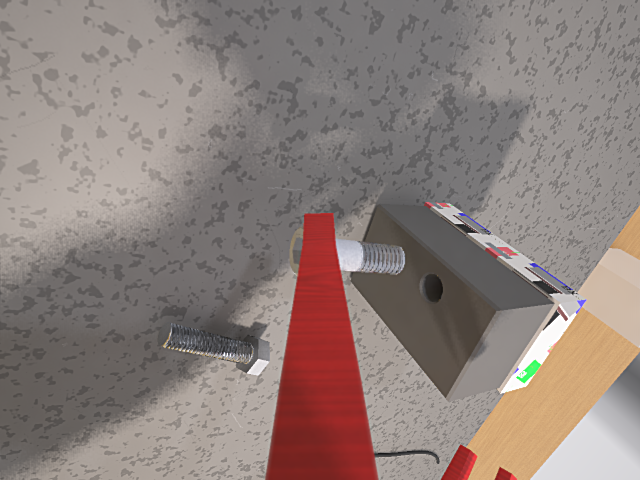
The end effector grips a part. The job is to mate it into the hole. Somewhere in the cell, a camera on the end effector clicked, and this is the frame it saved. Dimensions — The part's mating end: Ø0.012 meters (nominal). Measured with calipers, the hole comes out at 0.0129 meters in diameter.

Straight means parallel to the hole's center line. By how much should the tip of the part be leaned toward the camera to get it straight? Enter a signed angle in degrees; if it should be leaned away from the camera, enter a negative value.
-4°
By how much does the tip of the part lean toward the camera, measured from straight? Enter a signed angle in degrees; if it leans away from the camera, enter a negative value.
4°
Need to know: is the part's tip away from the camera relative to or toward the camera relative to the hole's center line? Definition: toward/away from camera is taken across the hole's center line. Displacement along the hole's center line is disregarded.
Toward
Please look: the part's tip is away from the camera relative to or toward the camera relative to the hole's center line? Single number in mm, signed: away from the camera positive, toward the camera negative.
-11.4
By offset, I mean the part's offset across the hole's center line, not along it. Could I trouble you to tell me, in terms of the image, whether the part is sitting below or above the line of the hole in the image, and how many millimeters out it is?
Above, 12.6 mm
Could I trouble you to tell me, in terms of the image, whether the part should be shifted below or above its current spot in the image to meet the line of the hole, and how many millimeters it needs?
Below, 12.6 mm
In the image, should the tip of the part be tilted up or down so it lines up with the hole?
up
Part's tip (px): [396, 260]
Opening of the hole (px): [430, 288]
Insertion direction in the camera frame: [0.86, 0.00, 0.50]
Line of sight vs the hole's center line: 45°
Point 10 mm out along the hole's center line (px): [414, 289]
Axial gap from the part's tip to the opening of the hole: 28.7 mm
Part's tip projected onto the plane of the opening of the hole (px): [447, 258]
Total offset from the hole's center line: 17.0 mm
